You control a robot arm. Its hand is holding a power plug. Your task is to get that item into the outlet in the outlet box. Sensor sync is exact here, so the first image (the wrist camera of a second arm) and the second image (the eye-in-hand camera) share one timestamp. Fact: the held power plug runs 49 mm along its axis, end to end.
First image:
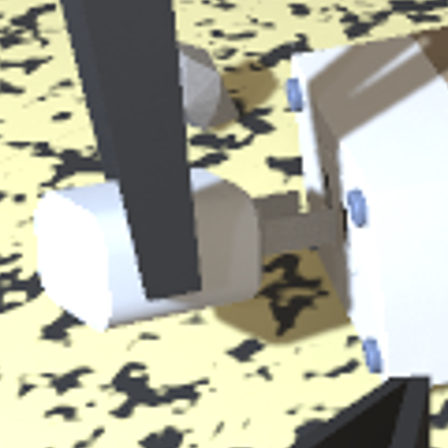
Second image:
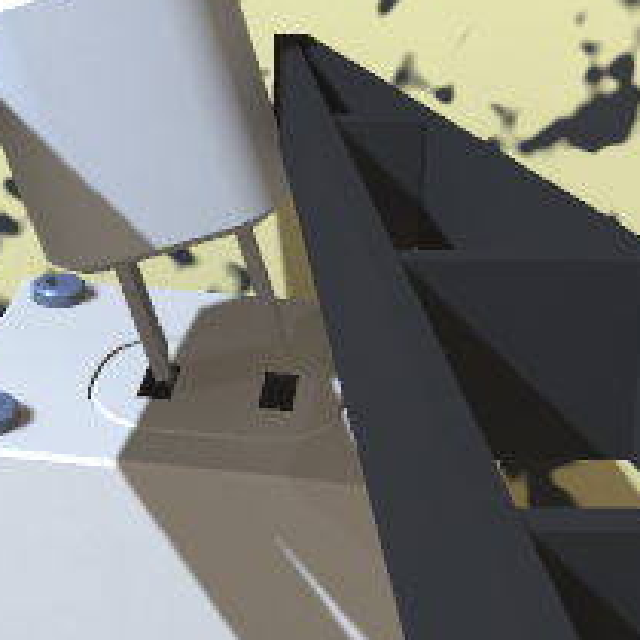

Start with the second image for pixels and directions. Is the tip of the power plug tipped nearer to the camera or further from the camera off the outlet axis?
further
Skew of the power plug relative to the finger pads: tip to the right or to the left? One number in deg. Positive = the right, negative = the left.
+18
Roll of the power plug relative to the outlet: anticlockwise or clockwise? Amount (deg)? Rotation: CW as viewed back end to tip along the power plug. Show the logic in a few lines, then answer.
Across its tip, its midline runs from (156, 367) to (284, 330)
Matched to the outlet, that would run from (157, 360) to (285, 337)
So it's rolled about 11° anticlockwise
So: 11° anticlockwise
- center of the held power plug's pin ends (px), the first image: (317, 215)
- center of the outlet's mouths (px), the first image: (336, 207)
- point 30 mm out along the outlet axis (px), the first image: (173, 240)
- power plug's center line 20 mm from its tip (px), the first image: (219, 233)
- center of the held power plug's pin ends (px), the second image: (220, 349)
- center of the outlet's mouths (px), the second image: (218, 385)
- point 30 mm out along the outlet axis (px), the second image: (224, 114)
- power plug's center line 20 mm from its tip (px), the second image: (163, 189)
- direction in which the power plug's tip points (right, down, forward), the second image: [0.30, 0.89, 0.34]
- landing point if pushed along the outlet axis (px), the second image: (219, 381)
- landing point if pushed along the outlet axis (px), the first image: (337, 211)
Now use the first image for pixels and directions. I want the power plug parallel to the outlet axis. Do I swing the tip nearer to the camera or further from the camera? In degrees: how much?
20° nearer
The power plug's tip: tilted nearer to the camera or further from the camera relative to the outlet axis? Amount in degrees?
20° further
